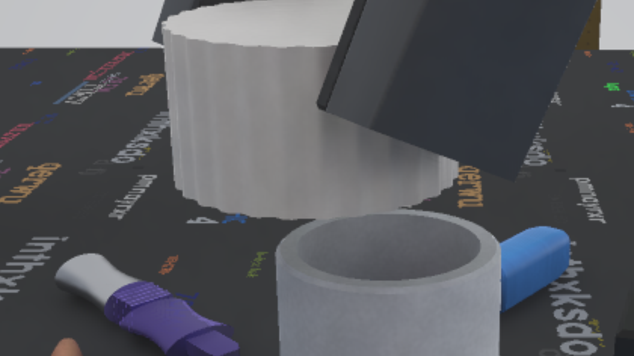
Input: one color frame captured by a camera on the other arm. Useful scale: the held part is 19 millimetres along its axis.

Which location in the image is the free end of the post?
(388,244)

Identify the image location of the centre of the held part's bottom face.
(317,172)

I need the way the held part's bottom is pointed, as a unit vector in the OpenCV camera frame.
[0.00, 0.94, 0.34]

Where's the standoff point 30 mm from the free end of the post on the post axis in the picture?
(385,23)

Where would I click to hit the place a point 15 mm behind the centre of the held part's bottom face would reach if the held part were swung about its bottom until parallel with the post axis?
(313,55)

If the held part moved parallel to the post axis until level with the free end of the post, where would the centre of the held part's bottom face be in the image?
(320,260)

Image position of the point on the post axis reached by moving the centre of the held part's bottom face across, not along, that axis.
(387,159)

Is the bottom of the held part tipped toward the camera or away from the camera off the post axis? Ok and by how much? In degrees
0°

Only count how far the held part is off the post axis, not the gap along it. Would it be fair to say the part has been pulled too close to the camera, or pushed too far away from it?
pulled

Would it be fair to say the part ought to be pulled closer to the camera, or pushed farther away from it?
pushed
